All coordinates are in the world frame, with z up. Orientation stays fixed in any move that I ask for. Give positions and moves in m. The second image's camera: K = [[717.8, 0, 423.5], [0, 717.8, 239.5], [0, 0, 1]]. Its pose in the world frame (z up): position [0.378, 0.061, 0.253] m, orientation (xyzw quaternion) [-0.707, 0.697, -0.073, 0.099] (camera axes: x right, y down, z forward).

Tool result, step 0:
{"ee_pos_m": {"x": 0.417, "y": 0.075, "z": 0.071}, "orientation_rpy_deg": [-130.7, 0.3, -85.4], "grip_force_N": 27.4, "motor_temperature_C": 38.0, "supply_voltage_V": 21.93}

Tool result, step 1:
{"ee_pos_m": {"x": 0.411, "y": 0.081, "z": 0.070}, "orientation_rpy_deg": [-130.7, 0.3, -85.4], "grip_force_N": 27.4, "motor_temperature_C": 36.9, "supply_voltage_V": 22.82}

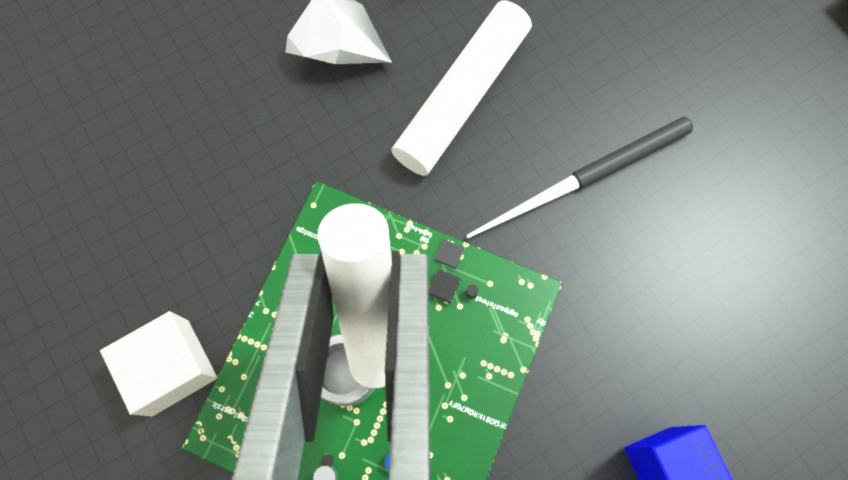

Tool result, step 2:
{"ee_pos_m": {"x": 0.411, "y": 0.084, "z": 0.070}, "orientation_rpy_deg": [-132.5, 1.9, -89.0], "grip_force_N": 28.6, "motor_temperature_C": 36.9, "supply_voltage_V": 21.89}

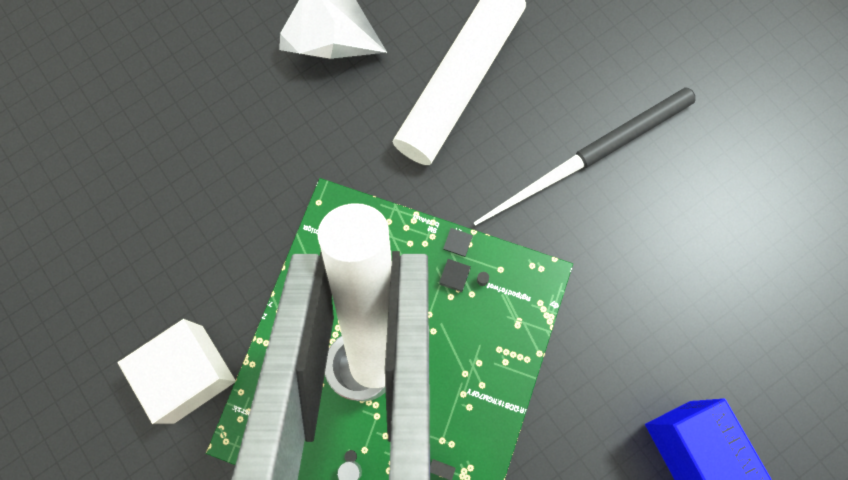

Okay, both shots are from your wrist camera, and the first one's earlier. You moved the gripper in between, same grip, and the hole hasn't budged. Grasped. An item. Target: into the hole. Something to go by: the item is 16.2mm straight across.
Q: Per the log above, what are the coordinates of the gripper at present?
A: {"x": 0.411, "y": 0.084, "z": 0.070}
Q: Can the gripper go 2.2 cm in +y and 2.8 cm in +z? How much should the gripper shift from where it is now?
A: {"x": 0.000, "y": 0.022, "z": 0.028}
